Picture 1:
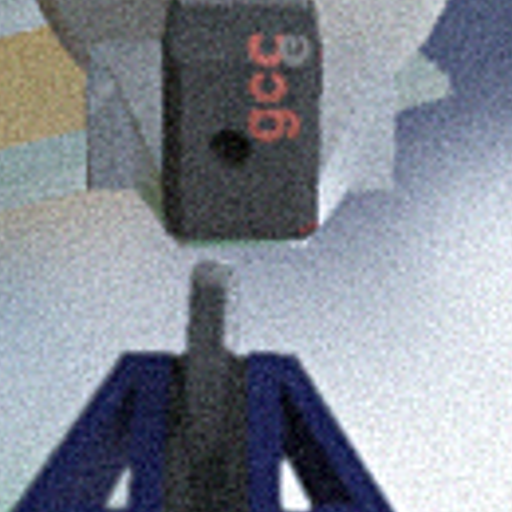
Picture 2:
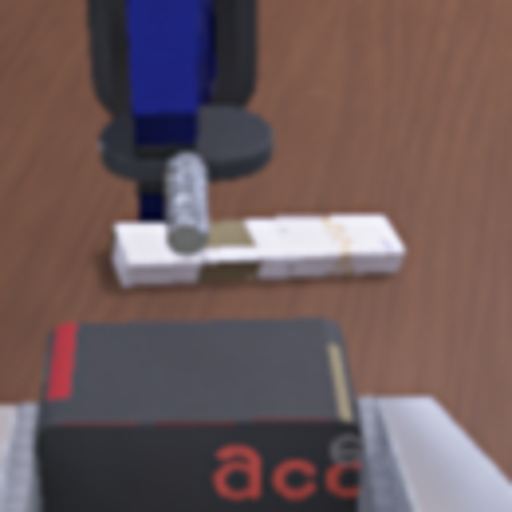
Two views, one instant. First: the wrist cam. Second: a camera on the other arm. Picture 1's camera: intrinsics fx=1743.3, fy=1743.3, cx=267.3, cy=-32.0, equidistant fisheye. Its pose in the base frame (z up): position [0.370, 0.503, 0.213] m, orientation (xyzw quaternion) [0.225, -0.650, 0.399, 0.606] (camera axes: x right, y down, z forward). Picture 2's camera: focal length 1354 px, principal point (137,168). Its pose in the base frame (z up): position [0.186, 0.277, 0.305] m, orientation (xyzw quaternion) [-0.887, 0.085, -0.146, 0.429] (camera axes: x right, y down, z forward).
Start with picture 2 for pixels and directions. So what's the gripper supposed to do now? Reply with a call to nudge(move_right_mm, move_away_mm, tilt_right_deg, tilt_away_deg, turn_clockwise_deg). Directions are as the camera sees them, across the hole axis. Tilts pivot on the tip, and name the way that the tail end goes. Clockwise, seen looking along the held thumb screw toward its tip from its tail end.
nudge(0.7, -1.4, 0, -1, 0)
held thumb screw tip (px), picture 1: (213,277)
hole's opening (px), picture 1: (229,149)
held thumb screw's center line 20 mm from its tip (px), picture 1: (208,383)
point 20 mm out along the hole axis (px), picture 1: (228,229)
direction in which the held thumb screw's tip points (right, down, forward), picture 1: [-0.01, -0.32, 0.95]
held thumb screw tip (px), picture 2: (186,240)
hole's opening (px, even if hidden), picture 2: (197,397)
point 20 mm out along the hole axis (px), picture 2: (193,276)
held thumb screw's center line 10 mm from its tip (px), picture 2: (186,195)
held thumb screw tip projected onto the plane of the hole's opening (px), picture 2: (190,409)
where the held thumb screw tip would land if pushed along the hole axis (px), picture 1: (216,154)
